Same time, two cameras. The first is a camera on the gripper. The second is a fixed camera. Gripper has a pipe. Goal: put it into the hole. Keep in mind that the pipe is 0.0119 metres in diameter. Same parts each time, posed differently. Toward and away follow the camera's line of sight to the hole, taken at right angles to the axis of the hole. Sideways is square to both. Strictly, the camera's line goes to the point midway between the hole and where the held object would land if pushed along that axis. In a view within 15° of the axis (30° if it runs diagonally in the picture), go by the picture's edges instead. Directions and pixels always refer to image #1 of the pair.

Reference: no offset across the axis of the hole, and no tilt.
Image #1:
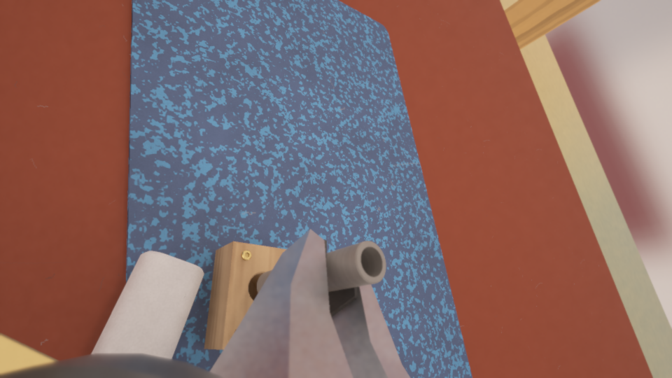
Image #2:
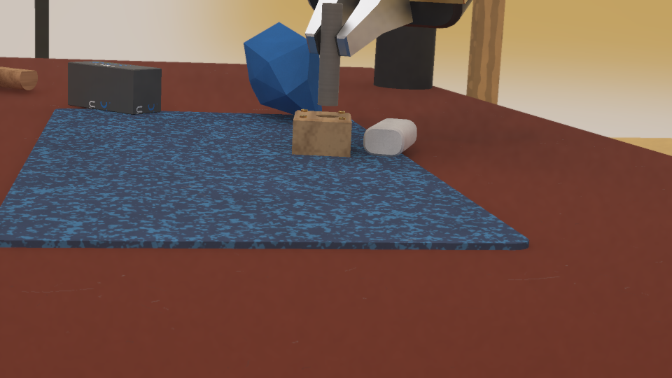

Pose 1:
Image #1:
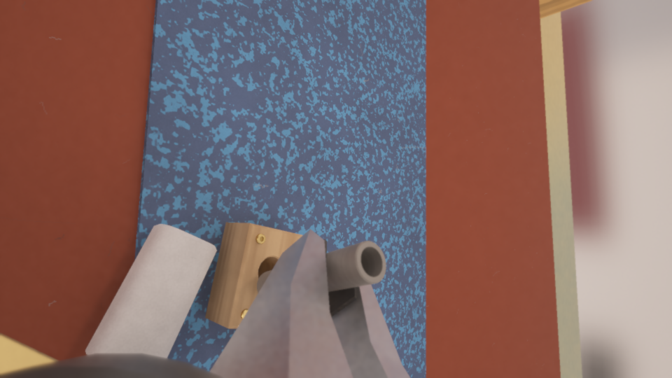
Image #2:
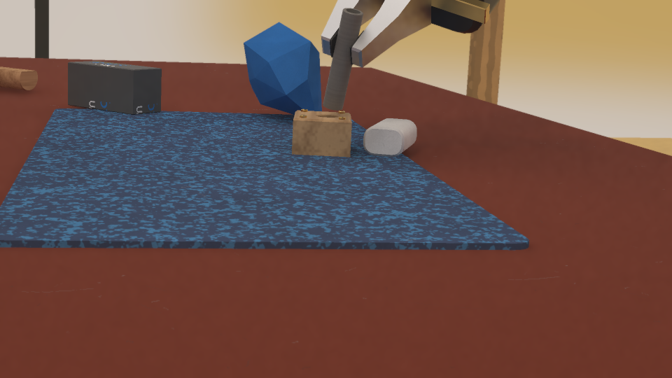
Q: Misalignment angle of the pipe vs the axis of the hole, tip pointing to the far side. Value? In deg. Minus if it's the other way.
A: +10
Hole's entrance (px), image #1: [271, 271]

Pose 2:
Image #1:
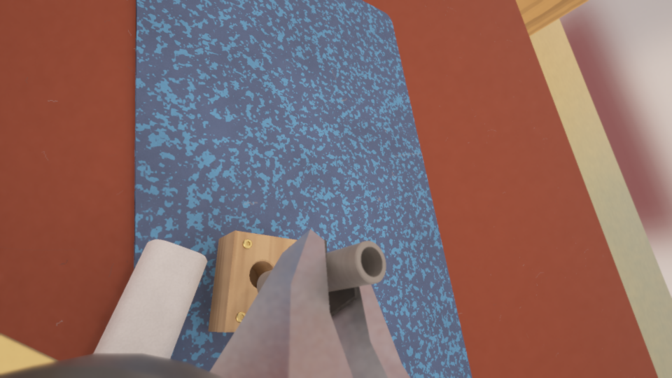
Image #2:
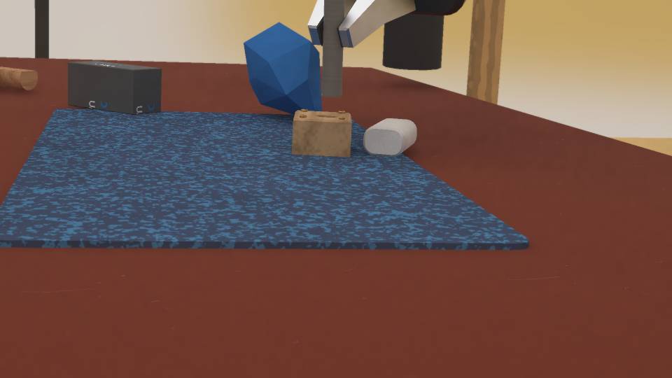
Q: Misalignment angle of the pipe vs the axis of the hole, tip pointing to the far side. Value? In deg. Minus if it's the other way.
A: -2
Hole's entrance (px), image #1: [263, 275]

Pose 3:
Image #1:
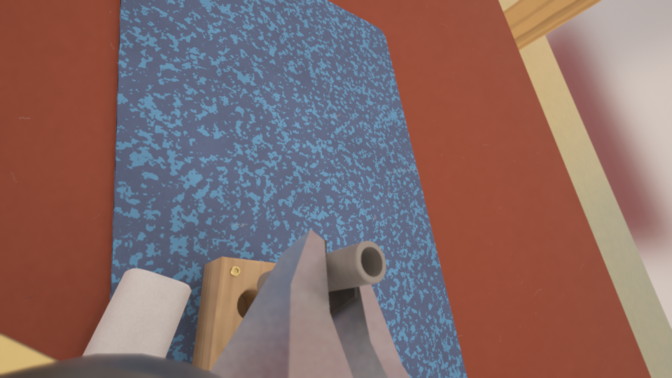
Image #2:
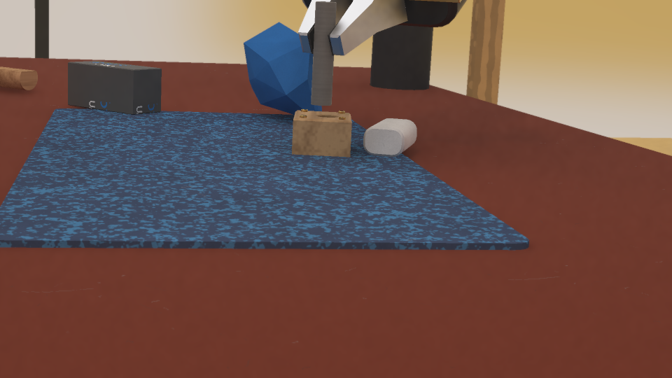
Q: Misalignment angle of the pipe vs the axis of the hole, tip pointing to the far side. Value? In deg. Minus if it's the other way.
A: 0
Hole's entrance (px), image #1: [252, 304]

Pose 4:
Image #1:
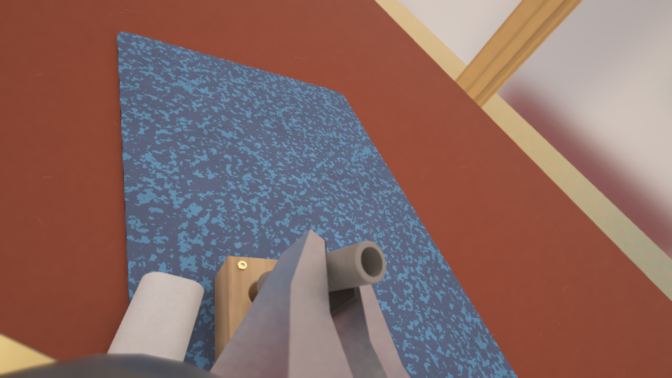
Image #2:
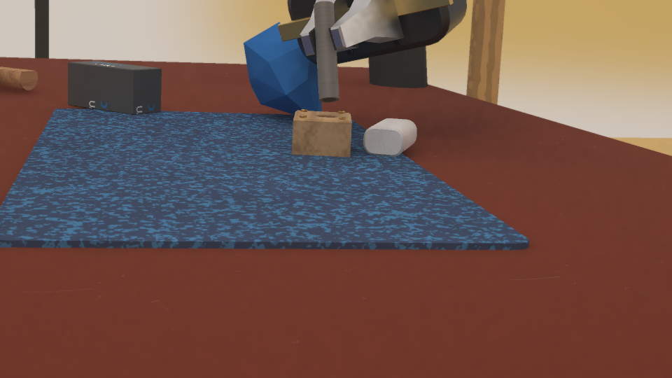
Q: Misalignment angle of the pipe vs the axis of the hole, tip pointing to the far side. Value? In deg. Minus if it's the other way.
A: +12
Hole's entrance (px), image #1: [263, 293]

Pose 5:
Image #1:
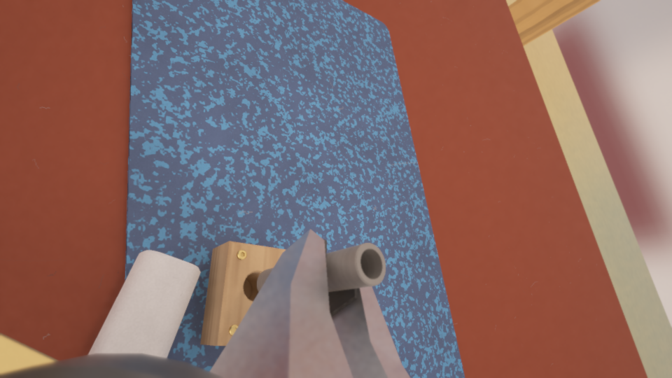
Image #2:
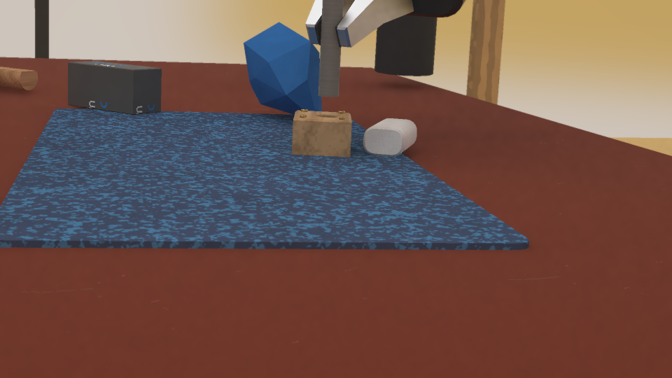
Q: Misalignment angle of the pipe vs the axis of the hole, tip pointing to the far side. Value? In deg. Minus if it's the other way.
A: 0
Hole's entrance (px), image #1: [257, 286]
